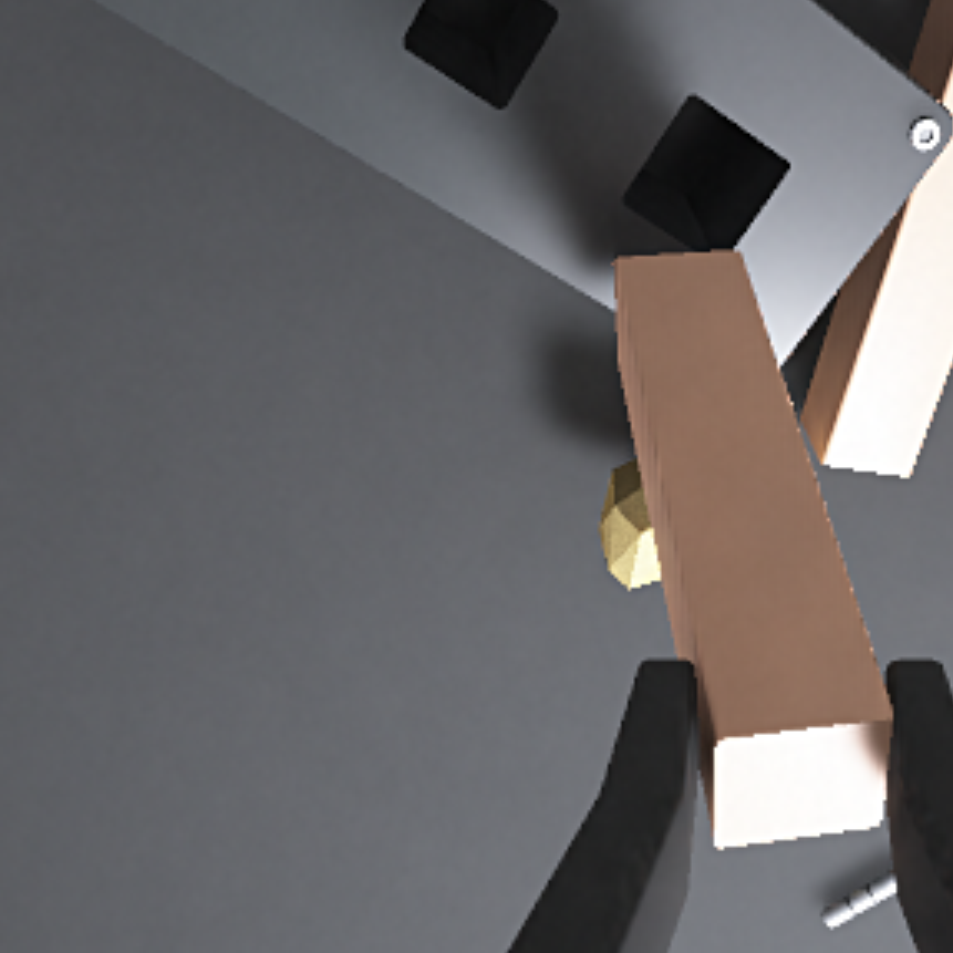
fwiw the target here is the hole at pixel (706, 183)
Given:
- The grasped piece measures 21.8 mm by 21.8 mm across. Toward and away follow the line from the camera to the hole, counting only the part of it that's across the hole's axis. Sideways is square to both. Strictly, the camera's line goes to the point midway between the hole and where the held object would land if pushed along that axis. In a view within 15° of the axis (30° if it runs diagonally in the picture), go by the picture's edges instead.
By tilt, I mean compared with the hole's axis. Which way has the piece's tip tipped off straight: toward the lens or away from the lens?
Toward the lens, by 8°.

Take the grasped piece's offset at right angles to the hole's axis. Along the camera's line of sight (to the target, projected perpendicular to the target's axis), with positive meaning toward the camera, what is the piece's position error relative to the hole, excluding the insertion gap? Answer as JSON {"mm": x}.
{"mm": -12.1}

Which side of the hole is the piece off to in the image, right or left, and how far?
Left, 13.4 mm

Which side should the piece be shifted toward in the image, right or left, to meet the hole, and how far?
Right, 13.4 mm

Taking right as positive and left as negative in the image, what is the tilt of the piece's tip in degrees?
4°

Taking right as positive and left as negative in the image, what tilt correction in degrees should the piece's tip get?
-4°
